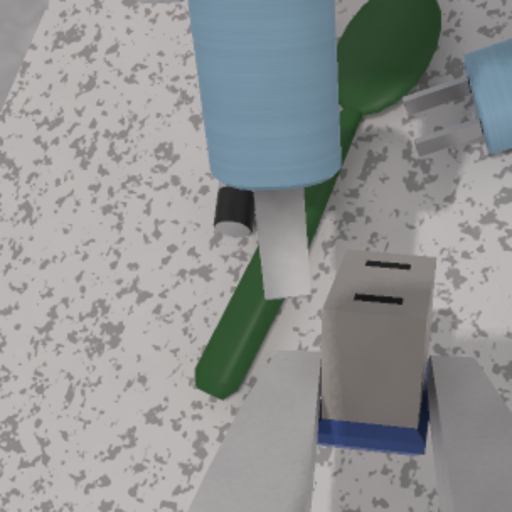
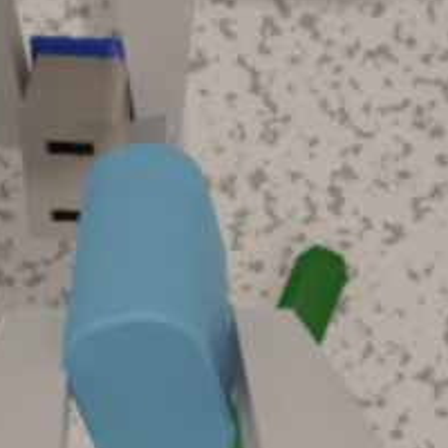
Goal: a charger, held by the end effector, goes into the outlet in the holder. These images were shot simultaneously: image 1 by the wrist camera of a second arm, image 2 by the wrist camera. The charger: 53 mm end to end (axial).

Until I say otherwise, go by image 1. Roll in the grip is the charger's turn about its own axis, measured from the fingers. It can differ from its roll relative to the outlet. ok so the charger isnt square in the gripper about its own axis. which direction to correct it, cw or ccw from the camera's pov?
cw

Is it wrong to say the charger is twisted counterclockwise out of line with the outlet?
No

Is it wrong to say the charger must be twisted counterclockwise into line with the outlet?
Yes

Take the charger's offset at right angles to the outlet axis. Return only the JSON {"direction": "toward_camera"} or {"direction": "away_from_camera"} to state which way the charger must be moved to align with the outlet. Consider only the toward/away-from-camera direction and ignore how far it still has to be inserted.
{"direction": "away_from_camera"}

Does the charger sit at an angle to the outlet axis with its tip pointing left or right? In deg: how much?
right, 3°

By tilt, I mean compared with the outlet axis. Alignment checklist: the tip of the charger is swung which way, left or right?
right

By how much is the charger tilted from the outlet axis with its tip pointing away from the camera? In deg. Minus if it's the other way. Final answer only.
3

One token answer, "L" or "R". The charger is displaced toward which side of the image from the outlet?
L

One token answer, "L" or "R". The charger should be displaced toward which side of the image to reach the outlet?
R
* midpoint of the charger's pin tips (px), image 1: (284, 276)
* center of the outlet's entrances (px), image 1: (383, 281)
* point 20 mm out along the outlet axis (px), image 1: (390, 148)
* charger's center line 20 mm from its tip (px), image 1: (272, 137)
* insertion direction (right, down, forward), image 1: [-0.05, 0.84, 0.54]
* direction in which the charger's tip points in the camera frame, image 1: [0.01, 0.81, 0.58]
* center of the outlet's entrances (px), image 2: (71, 183)
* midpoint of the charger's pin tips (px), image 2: (159, 158)
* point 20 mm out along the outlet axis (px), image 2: (53, 264)
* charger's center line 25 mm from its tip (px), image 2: (155, 257)
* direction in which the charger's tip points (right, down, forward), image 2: [0.02, -0.66, 0.76]
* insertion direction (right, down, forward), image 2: [0.07, -0.69, 0.72]
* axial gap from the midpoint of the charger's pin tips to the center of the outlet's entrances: 0.0025 m
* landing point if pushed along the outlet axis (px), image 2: (160, 148)
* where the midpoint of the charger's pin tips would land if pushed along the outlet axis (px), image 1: (284, 292)

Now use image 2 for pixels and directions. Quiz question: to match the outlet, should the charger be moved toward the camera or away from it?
Away from it
